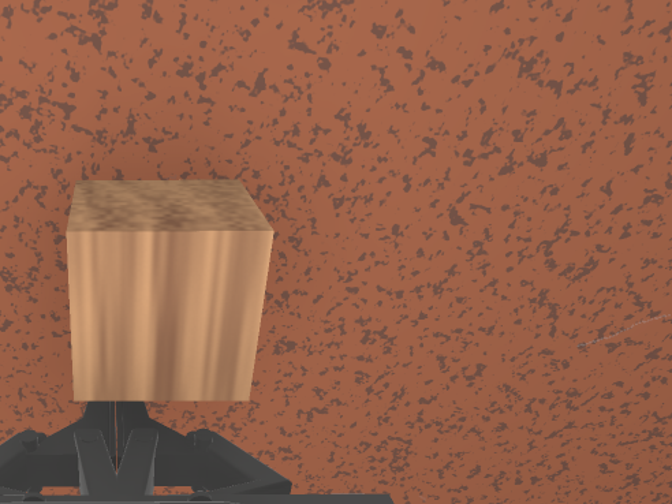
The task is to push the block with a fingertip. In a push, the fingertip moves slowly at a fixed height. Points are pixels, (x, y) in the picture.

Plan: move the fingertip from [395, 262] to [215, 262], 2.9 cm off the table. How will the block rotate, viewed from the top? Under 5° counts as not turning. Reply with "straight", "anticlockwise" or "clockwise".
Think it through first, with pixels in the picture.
In the picture, it goes mostly left.
The center of mass is at [159, 286]. Projected to the push's height, it's at [162, 308].
The push's line passes above the center of mass.
Pushing left, above the center of mass, turns it counterclockwise.
Answer: anticlockwise
